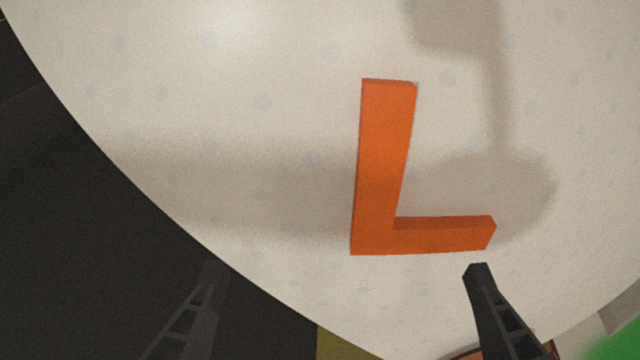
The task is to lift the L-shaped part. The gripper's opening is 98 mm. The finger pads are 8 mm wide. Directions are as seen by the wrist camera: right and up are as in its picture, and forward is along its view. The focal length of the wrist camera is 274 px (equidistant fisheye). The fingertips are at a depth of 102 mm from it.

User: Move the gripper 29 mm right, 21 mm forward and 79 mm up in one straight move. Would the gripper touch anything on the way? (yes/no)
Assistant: yes

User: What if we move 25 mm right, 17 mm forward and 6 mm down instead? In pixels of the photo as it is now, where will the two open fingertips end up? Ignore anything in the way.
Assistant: (293, 271) and (487, 266)

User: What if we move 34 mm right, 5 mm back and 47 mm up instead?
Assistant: (310, 148) and (533, 159)
